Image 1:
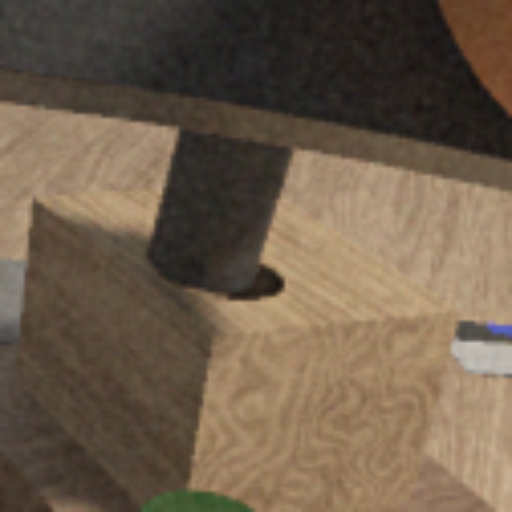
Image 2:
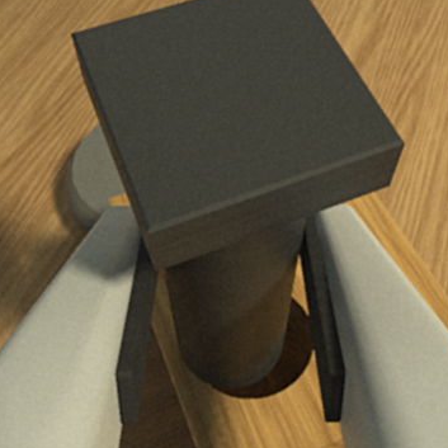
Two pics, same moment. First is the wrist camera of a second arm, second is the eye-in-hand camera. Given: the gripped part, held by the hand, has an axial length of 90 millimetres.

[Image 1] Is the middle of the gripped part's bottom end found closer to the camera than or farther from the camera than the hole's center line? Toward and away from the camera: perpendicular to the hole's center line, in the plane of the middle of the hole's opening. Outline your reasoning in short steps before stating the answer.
Image 1: bottom at [200, 264], hole at [220, 273]
Image 2: bottom at [230, 335], hole at [251, 338]
Let g be the gap along the axis, d the offset away from image 1's camera, and s the offset to the right in image 1
s ≈ -4.5 mm
In image 1 it looks 1.5 mm out along the axis: 0.93 g + 0.36 d = 1.5
In image 2 it looks 1.3 mm out along the axis: 0.46 g + 0.84 d - 0.29 s = 1.3
Solving: g = 2.0 mm, d = -1.1 mm
Answer: closer
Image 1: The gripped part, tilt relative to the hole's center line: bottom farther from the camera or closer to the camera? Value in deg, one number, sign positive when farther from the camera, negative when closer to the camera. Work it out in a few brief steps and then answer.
If it were straight, the gripped part would be seen about 69° from end-on
It's seen about 63° from end-on
Its upper end leans 69 - 63 = 6° closer to the camera, so its bottom points farther from the camera
Answer: 6
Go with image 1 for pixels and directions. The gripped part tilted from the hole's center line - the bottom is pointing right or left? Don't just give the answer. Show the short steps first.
Bottom at [200, 264]
30 mm back along its center line: [235, 143]
If it were straight, that would be at [221, 135]
The difference has a component of 15.2 px right
At about 4.77 px/mm, that's 15.2 / 4.77 = 3.2 mm
Its upper end leans asin(3.2 / 30) = 6° that way, so its bottom points left
Answer: left
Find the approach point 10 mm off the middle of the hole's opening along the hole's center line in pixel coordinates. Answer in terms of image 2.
[248, 317]
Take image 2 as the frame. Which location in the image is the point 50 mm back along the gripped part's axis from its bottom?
[229, 234]
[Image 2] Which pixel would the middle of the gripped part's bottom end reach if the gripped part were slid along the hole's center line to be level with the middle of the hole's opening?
[231, 339]
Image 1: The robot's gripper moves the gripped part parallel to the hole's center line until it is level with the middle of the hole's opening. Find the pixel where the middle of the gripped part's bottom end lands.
[199, 272]
